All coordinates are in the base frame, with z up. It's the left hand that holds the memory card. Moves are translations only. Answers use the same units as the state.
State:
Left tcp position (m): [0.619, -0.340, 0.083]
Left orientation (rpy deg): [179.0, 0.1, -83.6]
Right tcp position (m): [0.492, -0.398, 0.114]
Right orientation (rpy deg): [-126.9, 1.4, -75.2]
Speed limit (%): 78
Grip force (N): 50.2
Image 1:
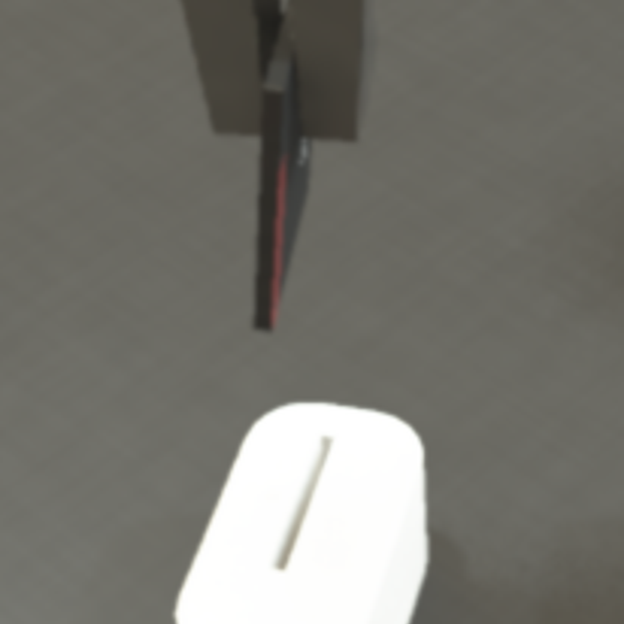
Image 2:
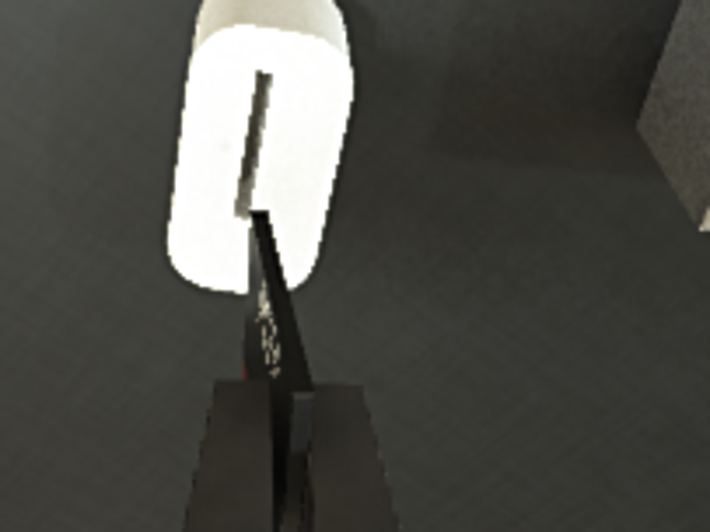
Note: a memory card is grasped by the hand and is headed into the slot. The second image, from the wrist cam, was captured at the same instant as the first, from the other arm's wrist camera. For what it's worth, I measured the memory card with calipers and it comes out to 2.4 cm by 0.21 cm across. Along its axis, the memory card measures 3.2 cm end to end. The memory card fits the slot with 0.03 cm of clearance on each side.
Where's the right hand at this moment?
[0.492, -0.398, 0.114]

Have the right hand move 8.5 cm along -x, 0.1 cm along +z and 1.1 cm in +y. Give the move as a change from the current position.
[-0.085, 0.011, 0.001]
